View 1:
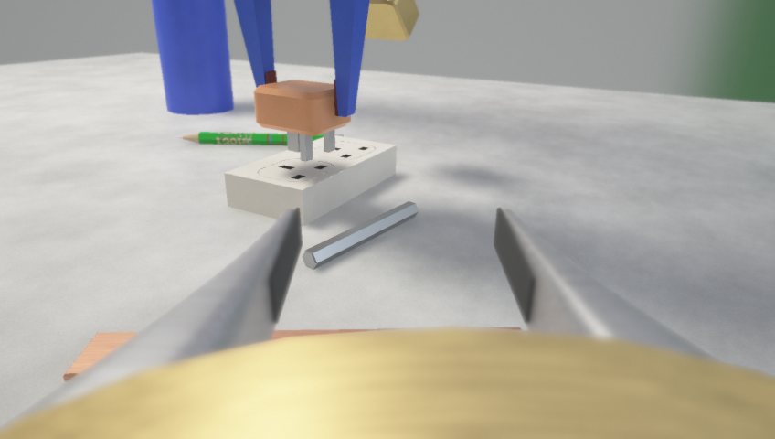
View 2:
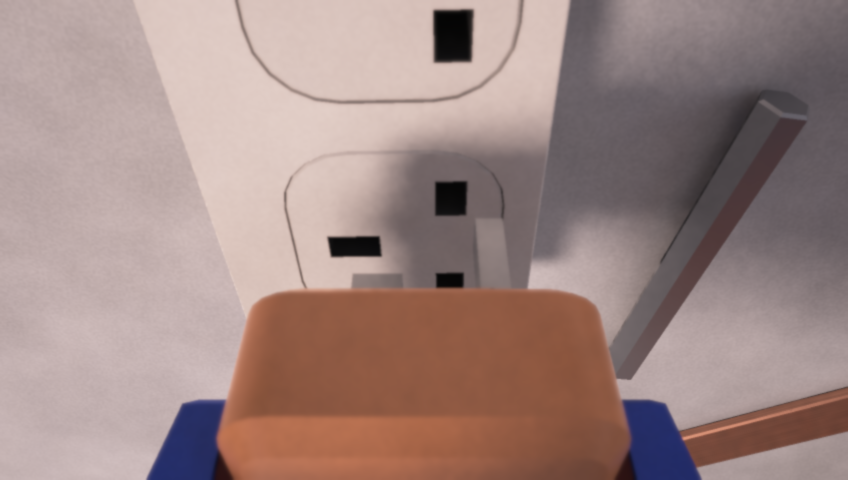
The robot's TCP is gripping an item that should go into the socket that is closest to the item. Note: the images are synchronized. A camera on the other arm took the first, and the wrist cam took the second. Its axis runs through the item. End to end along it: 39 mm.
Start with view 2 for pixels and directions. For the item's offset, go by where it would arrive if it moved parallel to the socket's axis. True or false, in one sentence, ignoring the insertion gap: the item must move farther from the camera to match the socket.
True, it must move farther from the camera.
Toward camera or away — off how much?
2.8 mm toward the camera.
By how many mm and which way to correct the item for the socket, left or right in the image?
4.8 mm left
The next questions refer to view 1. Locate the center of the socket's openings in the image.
(296, 169)
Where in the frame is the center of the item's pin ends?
(305, 152)
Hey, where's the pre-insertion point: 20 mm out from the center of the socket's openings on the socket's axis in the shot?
(295, 136)
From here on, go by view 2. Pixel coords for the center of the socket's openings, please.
(396, 246)
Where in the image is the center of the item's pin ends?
(424, 279)
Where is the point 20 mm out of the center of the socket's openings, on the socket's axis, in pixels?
(392, 338)
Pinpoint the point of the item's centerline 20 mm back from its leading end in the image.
(424, 385)
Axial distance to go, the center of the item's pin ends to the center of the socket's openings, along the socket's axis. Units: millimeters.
10.2 mm
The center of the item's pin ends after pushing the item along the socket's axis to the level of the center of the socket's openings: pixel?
(424, 235)
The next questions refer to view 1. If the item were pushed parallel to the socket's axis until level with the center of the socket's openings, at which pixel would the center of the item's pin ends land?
(306, 169)
